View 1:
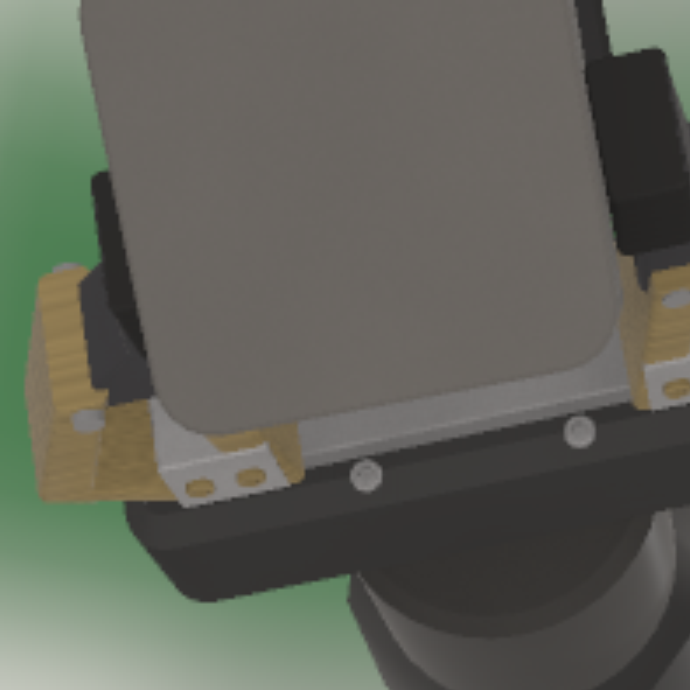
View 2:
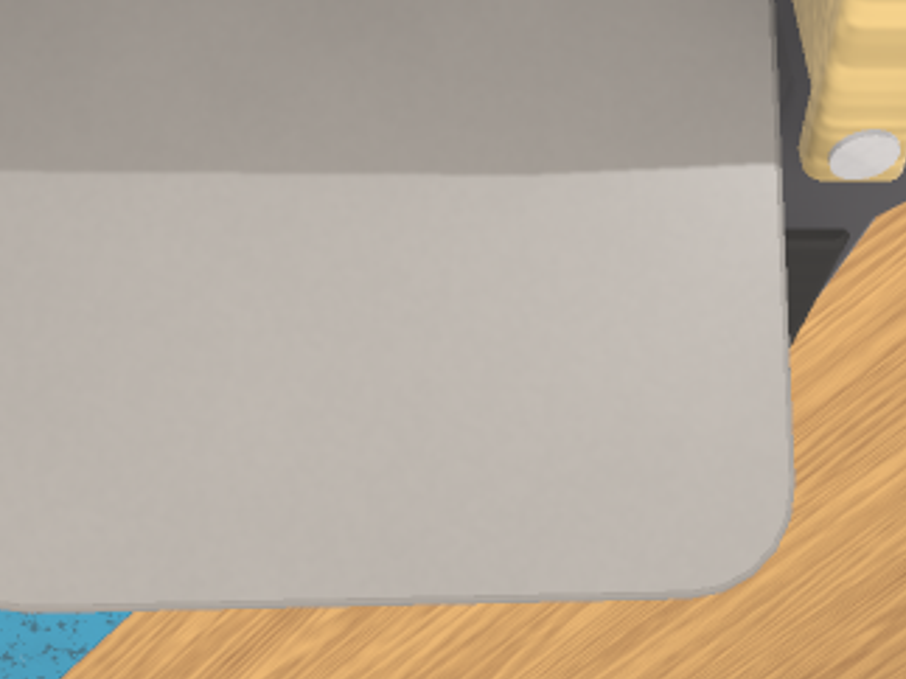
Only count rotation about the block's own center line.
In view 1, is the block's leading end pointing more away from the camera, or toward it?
toward

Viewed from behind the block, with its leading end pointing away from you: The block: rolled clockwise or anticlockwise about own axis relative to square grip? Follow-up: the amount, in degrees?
1 degree anticlockwise

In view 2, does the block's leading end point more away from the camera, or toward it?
away
